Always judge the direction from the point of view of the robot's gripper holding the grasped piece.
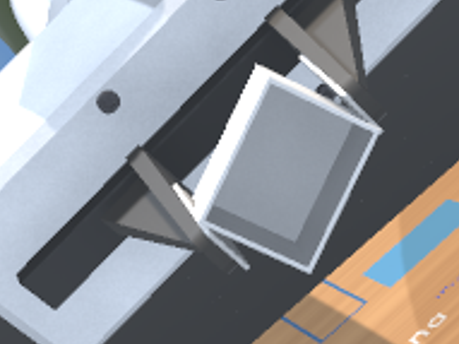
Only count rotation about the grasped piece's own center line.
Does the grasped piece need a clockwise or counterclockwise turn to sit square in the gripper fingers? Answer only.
counterclockwise
